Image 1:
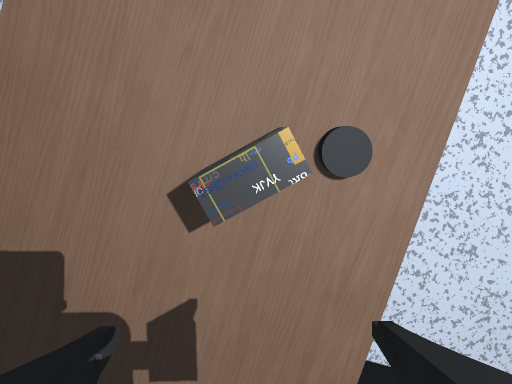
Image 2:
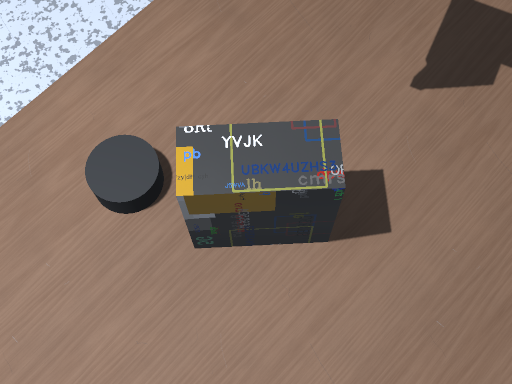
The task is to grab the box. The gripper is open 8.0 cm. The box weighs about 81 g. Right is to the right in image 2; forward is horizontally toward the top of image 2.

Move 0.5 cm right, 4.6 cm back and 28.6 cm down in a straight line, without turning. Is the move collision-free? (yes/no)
no
